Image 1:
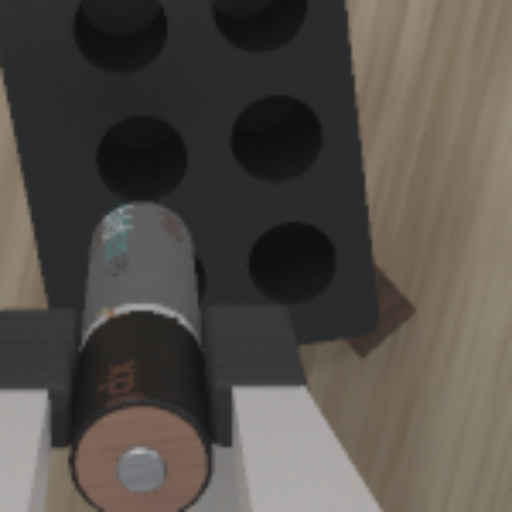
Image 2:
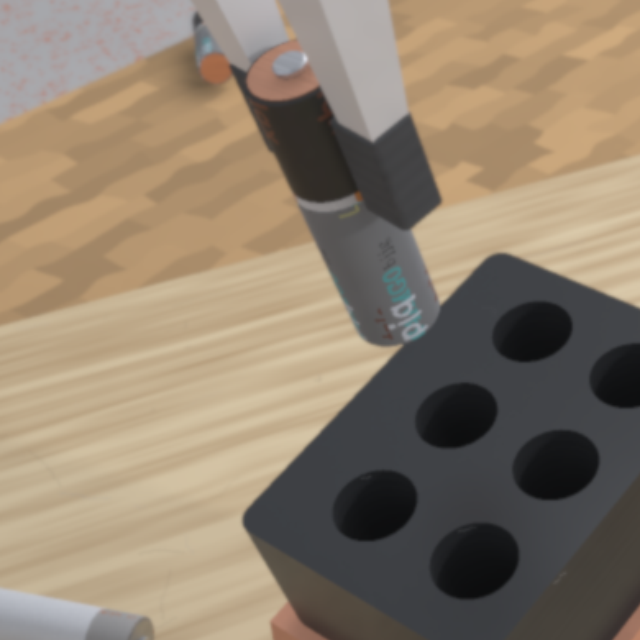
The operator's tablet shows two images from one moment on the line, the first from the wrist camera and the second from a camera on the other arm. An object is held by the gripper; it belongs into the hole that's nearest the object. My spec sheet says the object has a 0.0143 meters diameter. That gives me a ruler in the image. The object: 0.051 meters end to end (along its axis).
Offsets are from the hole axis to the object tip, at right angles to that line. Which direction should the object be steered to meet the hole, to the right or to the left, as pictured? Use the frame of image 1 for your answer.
It should be steered to the right.
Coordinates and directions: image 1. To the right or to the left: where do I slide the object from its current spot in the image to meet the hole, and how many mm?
To the right, 0.6 mm
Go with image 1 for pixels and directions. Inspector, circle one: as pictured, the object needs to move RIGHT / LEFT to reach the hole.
Right
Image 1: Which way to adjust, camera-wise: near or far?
Near.
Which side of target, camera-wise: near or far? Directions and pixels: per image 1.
Far.
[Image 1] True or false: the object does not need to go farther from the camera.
True
